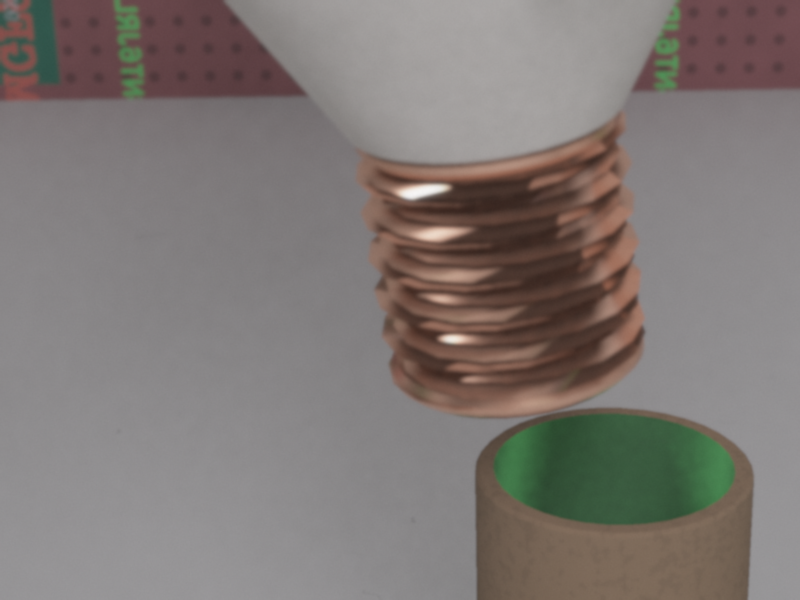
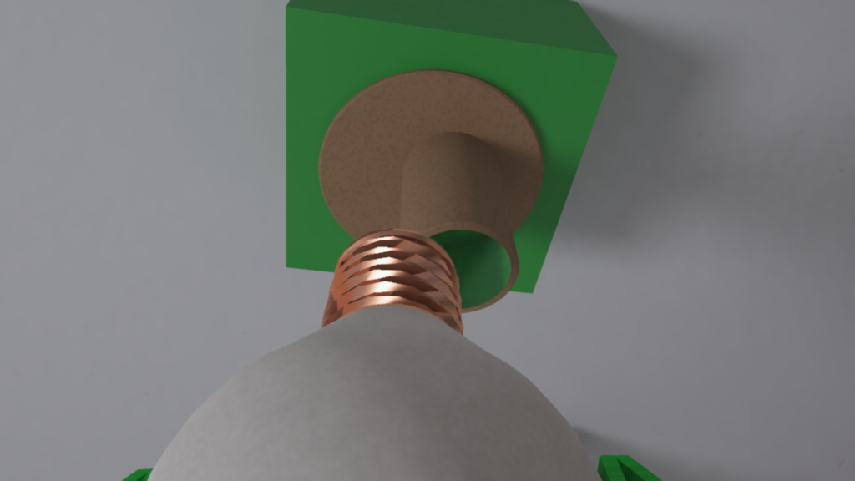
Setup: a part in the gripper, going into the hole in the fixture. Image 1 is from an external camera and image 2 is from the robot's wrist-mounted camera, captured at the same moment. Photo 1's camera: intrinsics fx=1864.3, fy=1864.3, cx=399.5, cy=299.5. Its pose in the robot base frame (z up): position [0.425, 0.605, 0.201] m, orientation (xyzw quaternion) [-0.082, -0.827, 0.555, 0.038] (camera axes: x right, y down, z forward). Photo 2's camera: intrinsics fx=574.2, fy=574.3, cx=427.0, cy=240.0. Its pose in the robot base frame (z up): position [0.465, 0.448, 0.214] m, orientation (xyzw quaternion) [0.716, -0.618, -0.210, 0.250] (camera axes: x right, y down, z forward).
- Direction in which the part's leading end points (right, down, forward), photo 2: [-0.01, -0.52, 0.86]
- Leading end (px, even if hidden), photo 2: [396, 279]
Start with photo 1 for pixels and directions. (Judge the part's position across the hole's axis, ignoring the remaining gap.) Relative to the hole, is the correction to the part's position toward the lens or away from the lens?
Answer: Away from the lens
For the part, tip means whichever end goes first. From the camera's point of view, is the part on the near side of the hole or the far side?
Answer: The near side.
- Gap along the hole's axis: 22.1 mm
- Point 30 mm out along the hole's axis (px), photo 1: [618, 214]
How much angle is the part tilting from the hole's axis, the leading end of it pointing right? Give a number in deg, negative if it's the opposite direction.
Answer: 6
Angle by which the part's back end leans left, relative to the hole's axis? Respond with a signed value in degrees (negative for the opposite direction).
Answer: 6
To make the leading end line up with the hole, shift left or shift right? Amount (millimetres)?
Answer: 10.0 mm right
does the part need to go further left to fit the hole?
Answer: no
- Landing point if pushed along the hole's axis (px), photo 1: [518, 555]
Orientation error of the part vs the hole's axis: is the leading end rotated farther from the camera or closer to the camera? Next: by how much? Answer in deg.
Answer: 3° farther
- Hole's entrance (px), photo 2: [458, 271]
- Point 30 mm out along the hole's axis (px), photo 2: [465, 363]
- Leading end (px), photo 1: [518, 360]
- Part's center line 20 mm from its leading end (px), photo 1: [493, 171]
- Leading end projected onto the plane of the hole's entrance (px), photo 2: [399, 216]
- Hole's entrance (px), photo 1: [613, 466]
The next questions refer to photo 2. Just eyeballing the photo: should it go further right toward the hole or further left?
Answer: It should go further right.
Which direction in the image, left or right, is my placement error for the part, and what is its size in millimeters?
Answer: Left, 14.2 mm
